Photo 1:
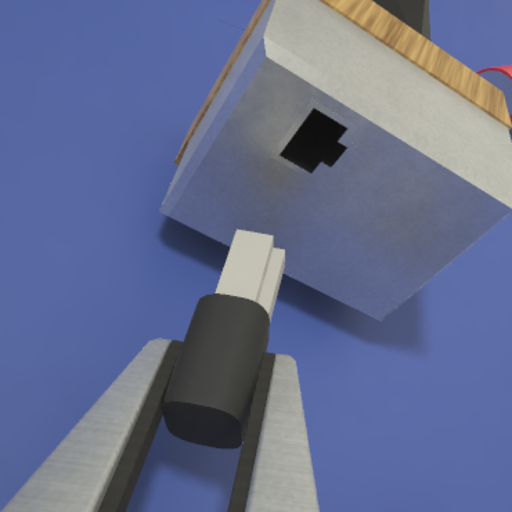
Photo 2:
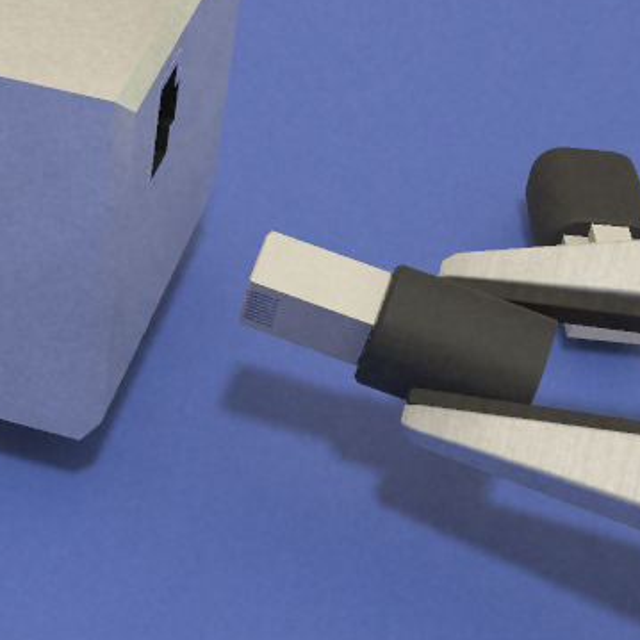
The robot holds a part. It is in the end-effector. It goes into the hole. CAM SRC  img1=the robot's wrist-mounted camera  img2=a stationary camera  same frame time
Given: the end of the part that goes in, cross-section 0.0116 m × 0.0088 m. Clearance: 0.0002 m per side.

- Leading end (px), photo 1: (255, 252)
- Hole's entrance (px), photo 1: (312, 142)
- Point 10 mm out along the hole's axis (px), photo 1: (306, 176)
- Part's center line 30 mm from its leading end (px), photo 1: (210, 402)
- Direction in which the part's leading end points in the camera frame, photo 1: [0.17, -0.76, 0.63]
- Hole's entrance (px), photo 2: (163, 122)
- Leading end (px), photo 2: (252, 278)
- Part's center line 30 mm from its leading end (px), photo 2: (500, 367)
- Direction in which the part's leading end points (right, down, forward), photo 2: [-0.93, -0.34, 0.16]
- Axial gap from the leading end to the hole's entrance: 12.6 mm
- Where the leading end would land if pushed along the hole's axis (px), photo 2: (148, 253)
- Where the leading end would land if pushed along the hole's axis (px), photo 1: (266, 207)
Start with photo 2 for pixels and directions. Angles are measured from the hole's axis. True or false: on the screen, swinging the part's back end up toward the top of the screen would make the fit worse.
False
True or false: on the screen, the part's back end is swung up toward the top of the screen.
False
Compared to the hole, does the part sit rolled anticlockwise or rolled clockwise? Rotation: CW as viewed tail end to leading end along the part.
Anticlockwise
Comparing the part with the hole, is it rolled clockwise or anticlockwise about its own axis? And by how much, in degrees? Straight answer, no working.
Anticlockwise, 27°
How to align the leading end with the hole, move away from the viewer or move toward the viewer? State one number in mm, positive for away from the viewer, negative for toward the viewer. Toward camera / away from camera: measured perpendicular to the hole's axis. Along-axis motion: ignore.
-10.8
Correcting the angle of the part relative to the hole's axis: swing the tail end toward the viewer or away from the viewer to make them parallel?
Toward
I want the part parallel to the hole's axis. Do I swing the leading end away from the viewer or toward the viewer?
Away
